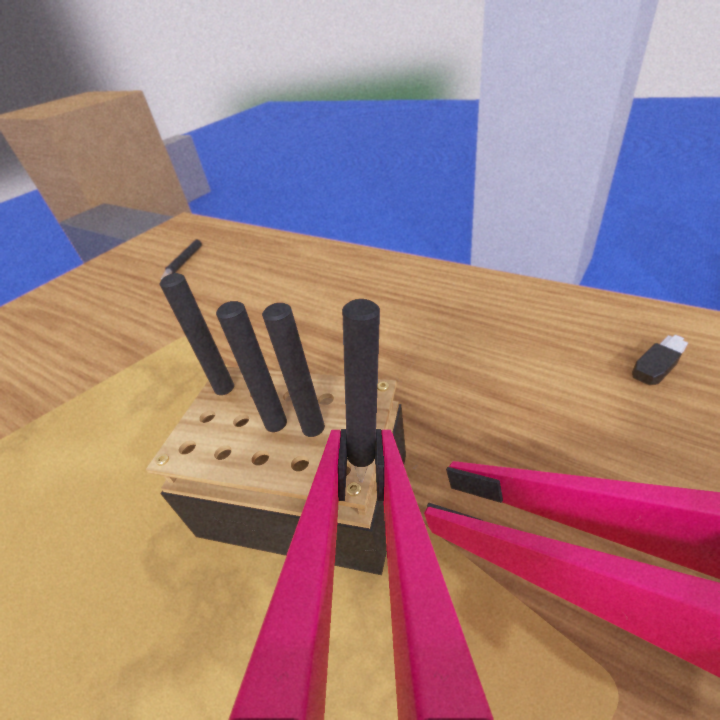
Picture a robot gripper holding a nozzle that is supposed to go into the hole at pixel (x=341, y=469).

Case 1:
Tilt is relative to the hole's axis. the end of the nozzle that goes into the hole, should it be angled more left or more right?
right
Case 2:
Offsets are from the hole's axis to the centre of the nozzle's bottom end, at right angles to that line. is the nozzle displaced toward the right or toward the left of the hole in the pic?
toward the right
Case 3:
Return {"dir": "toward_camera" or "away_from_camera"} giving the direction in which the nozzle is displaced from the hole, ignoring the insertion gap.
{"dir": "toward_camera"}
